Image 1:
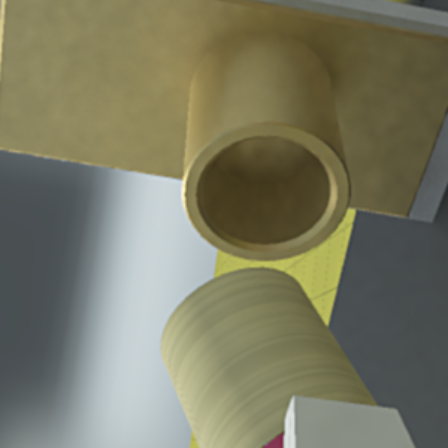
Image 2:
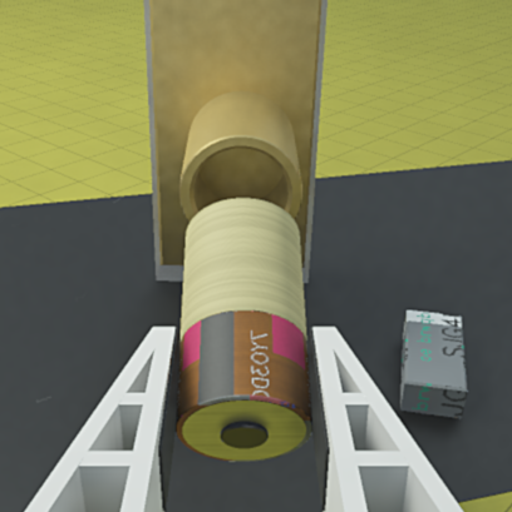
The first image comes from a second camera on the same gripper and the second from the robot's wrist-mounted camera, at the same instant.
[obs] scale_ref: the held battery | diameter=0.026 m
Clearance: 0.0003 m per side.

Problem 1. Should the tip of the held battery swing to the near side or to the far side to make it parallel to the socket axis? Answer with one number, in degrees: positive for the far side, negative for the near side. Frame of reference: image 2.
21

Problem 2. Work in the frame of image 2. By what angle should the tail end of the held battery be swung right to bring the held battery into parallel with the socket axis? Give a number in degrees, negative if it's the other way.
-1

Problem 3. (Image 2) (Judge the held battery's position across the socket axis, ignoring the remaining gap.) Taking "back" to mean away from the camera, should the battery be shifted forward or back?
back
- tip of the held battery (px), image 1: [234, 326]
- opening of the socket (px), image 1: [266, 196]
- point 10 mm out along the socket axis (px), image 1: [268, 225]
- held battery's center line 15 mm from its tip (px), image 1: [269, 393]
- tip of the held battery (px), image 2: [242, 237]
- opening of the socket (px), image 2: [241, 195]
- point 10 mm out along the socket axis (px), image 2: [240, 209]
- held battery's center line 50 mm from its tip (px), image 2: [244, 432]
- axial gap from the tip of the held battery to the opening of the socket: 40.8 mm
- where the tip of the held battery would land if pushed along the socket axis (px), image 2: [242, 172]
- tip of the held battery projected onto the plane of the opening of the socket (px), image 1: [234, 188]
